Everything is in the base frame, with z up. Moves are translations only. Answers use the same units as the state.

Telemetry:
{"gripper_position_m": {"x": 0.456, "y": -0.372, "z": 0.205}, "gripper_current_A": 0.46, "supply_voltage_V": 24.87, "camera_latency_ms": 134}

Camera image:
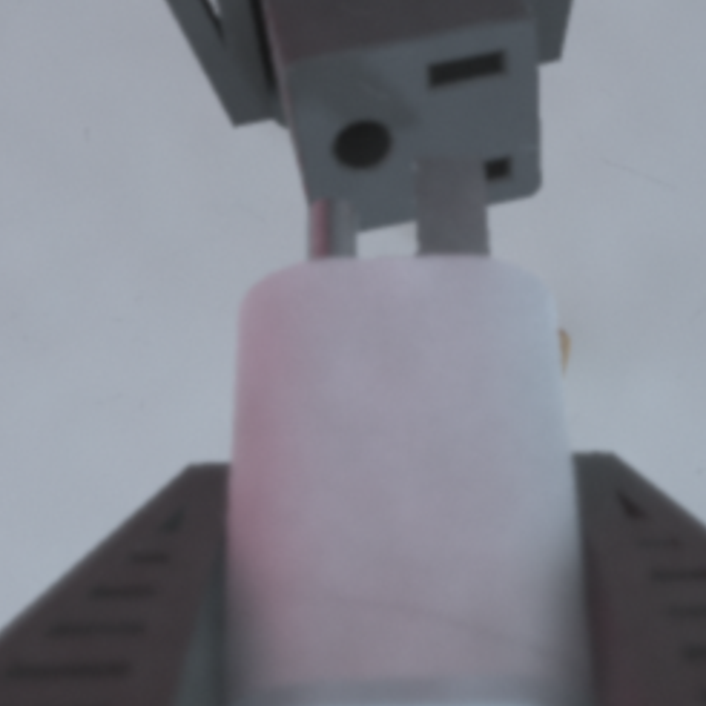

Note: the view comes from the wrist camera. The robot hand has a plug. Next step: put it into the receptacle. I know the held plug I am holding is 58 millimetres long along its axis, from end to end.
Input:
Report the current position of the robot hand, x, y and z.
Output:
{"x": 0.456, "y": -0.372, "z": 0.205}
